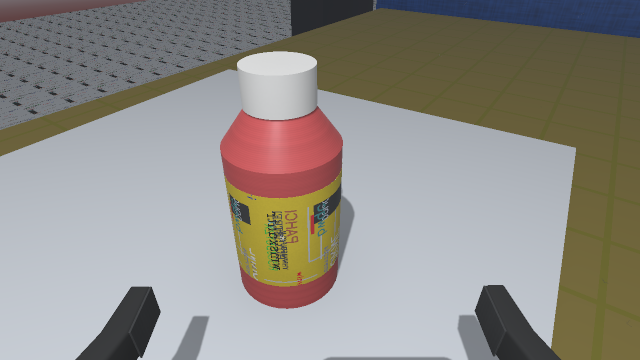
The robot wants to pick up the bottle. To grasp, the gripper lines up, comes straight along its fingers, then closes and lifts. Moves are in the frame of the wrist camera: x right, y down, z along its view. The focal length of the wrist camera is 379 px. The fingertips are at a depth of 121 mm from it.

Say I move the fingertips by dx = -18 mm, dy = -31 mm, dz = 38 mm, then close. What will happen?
It's held firmly, and lifts cleanly.

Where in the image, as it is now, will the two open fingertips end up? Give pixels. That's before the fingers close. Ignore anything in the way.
[153, 195] and [398, 195]

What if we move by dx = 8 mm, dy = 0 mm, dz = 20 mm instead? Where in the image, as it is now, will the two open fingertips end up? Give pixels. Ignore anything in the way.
[200, 282] and [476, 281]

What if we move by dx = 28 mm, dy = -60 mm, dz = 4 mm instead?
[246, 113] and [558, 113]

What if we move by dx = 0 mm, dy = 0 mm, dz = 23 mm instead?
[183, 279] and [453, 279]
